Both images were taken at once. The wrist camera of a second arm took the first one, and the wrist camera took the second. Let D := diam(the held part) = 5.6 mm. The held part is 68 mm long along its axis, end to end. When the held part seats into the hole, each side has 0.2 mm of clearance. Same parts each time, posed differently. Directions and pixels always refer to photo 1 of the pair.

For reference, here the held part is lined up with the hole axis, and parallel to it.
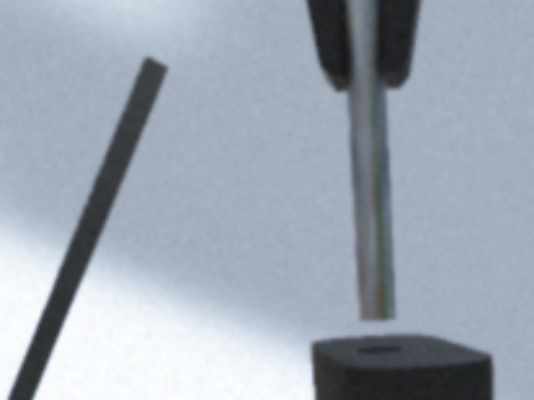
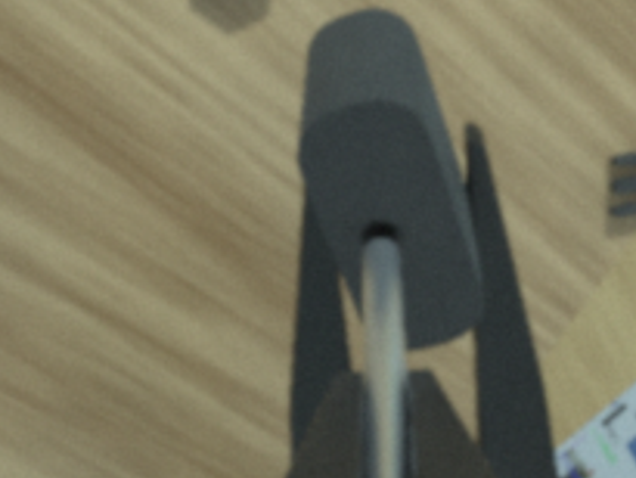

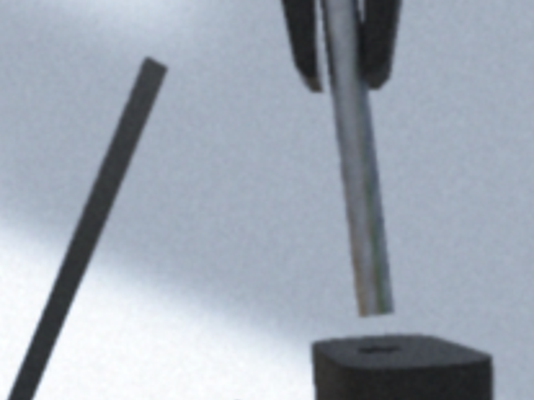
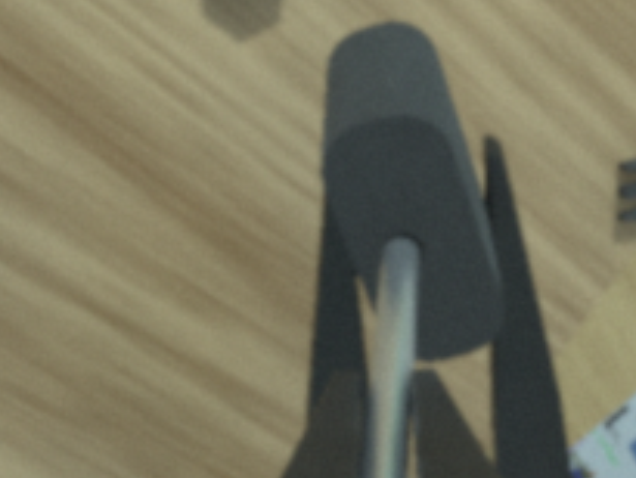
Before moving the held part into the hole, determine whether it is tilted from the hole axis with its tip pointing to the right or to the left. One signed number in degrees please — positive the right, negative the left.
4

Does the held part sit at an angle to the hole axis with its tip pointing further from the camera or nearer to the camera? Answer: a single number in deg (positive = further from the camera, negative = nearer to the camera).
0

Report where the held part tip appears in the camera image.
(375, 314)

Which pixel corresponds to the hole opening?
(378, 349)

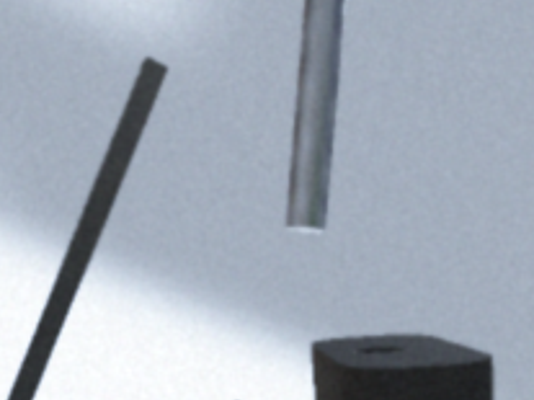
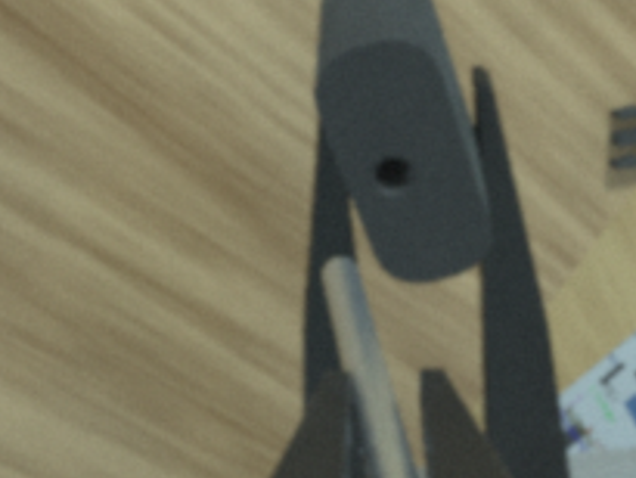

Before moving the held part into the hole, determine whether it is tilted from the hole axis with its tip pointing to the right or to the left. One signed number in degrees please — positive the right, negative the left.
-8

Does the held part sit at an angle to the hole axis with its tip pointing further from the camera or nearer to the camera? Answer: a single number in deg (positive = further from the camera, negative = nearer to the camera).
-6

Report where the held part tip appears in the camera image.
(304, 229)

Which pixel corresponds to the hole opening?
(378, 349)

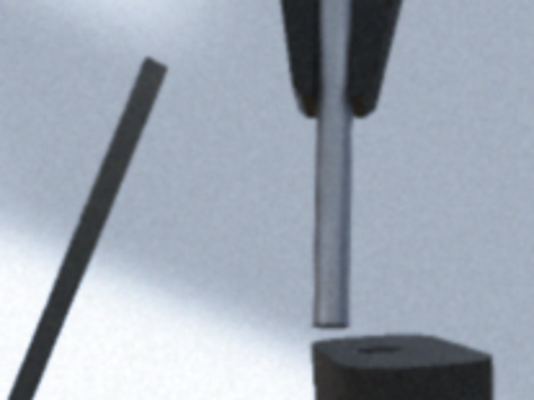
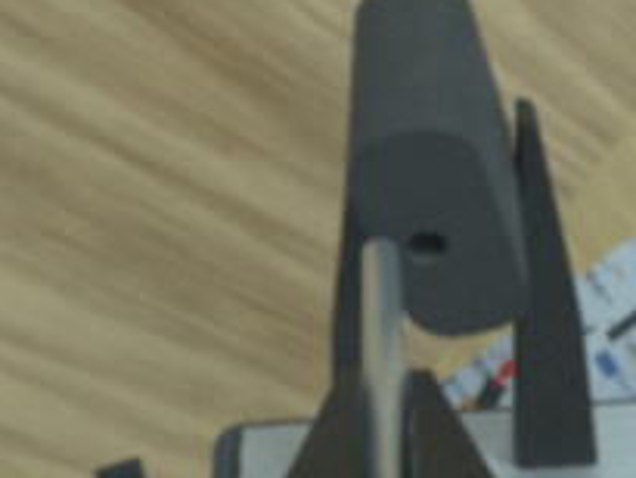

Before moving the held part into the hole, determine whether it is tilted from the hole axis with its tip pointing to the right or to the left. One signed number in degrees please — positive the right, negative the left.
-4

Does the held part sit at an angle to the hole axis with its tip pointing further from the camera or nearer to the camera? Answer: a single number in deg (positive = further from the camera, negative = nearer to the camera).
-14

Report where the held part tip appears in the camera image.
(330, 326)

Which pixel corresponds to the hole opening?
(378, 349)

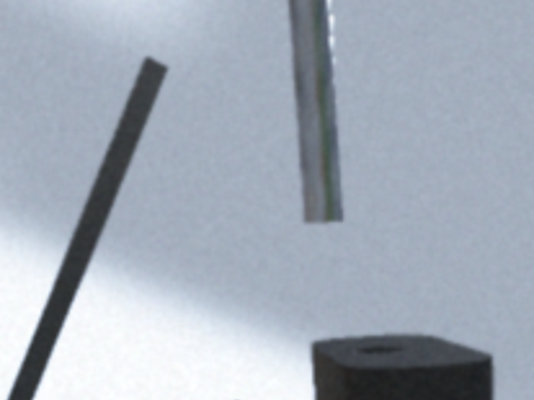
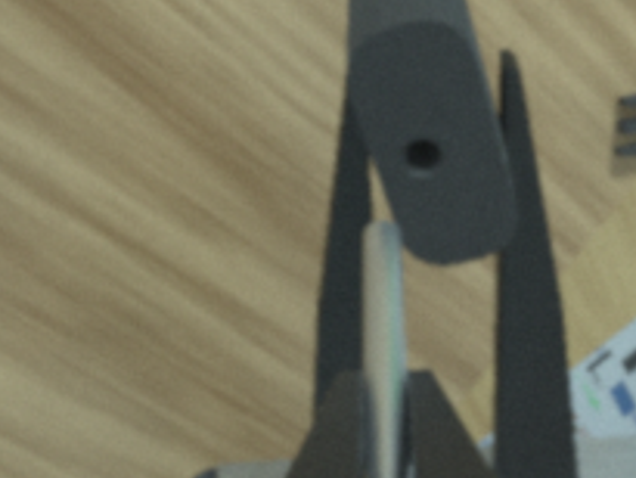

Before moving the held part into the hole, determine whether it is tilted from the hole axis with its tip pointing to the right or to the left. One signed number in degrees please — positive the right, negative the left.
1

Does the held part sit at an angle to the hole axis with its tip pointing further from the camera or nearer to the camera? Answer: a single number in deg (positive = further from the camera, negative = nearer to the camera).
3

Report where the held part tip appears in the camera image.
(323, 222)

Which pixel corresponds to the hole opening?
(378, 349)

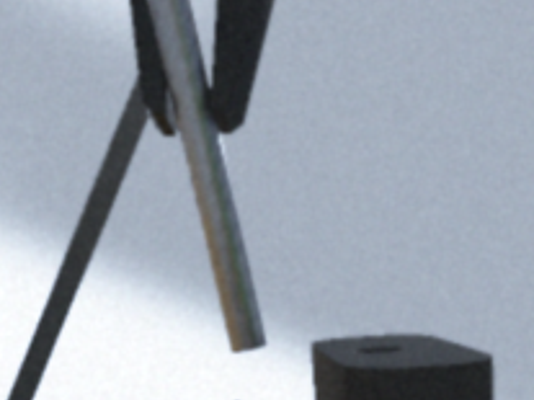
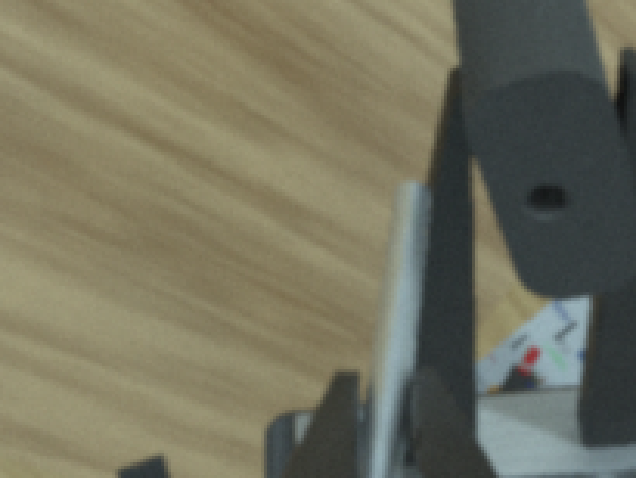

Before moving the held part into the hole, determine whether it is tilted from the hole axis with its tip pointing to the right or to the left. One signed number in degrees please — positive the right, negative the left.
9

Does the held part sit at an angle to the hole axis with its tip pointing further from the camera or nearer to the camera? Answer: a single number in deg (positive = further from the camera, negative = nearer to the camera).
5

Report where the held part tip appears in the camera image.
(248, 348)

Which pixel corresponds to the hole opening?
(378, 349)
